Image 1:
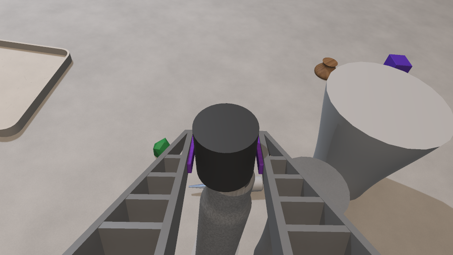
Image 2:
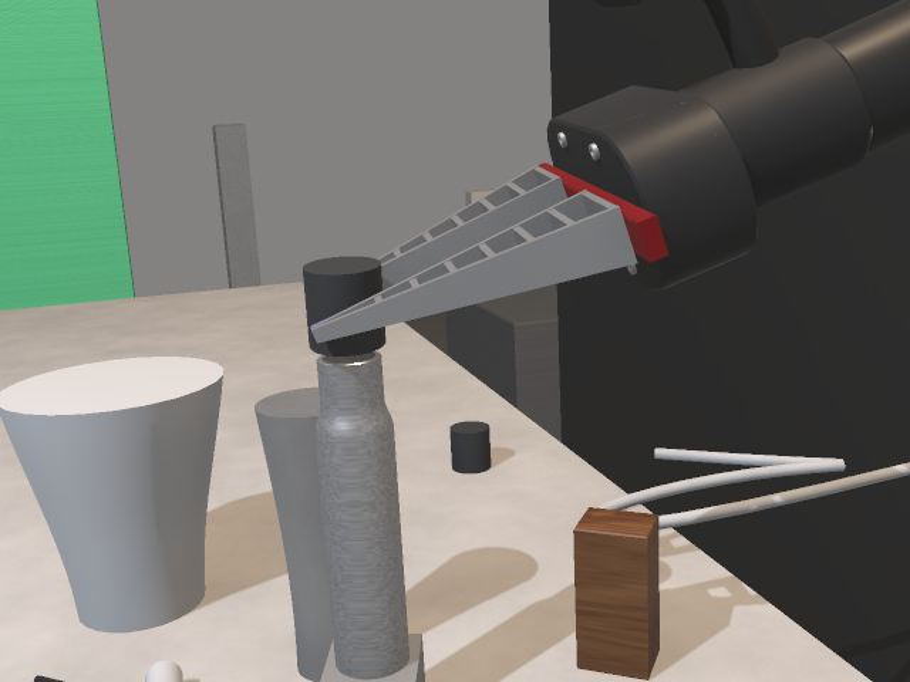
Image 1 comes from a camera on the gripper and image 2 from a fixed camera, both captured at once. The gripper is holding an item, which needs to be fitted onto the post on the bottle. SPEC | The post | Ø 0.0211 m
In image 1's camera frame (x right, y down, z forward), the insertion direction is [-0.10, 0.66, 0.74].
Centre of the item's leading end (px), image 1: (225, 167)
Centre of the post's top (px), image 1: (231, 174)
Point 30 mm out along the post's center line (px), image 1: (241, 129)
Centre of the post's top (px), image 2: (348, 356)
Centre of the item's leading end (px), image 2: (347, 344)
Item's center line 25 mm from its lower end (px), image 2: (342, 268)
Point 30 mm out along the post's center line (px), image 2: (341, 265)
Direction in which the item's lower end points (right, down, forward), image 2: [0.04, 0.95, 0.31]
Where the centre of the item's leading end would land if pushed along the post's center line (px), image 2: (348, 358)
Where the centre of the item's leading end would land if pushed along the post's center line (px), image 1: (224, 173)
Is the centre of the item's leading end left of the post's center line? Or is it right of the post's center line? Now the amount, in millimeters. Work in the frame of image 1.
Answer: Left, 3.4 mm
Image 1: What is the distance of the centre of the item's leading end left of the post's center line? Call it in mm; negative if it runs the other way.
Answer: 3.4
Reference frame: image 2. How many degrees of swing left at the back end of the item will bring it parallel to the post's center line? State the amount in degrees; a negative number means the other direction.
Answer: 0
